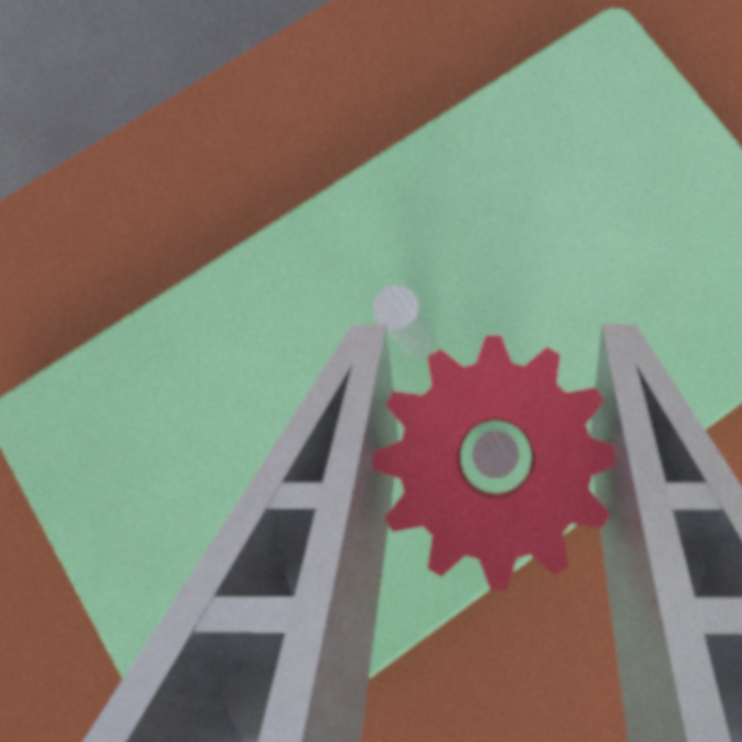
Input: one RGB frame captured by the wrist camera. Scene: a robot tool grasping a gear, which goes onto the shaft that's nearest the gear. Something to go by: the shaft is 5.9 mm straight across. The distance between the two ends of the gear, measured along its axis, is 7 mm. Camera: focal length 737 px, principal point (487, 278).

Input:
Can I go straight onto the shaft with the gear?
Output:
Yes. It's lined up and straight, so push it straight on.
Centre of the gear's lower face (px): (495, 456)
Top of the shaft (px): (495, 454)
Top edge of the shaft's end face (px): (495, 430)
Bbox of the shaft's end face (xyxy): [472, 430, 519, 478]
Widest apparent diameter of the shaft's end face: 49 px
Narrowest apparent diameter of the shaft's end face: 47 px
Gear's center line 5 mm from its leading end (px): (495, 457)
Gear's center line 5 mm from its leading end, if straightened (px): (496, 457)
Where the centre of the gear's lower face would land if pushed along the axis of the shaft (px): (495, 453)
